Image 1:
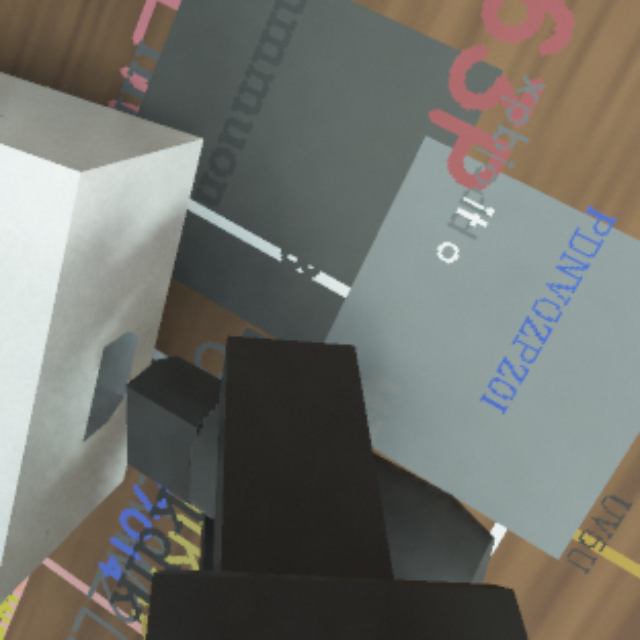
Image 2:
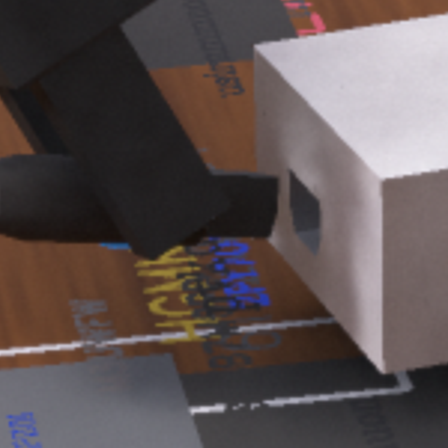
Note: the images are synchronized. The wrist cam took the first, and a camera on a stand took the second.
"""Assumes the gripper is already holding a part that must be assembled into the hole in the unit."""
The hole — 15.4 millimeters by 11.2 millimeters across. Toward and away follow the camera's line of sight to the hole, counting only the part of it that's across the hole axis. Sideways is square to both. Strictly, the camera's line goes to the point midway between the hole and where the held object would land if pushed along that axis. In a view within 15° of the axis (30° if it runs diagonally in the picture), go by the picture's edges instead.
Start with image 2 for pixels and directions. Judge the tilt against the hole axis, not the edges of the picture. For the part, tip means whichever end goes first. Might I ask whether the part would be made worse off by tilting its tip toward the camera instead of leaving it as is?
No
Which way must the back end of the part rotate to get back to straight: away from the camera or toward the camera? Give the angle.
Away from the camera, 6°
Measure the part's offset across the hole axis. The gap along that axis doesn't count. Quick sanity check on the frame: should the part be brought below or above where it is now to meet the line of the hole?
Below
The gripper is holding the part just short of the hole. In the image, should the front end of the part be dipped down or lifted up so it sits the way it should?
up
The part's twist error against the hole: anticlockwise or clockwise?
The twist error is anticlockwise.
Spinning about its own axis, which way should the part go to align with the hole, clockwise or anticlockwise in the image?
It should go clockwise.
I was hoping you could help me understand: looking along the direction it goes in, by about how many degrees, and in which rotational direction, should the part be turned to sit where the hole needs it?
18° clockwise
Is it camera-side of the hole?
Yes.
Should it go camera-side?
No.
